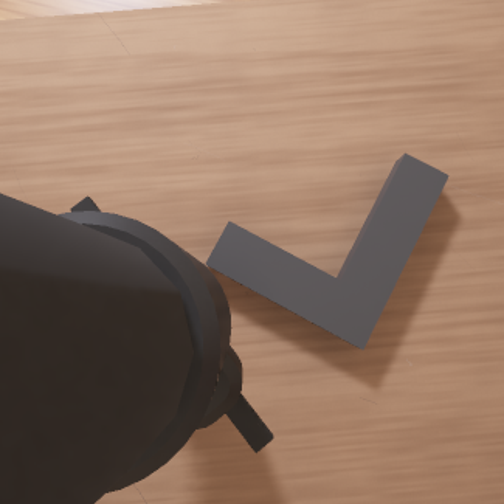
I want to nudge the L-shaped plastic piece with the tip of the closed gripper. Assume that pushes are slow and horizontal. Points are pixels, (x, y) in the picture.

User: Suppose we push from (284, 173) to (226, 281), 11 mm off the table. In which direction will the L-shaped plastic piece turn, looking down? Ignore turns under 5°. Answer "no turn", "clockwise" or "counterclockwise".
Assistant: counterclockwise

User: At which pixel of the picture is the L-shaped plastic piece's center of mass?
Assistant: (338, 259)

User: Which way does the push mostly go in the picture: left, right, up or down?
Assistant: down
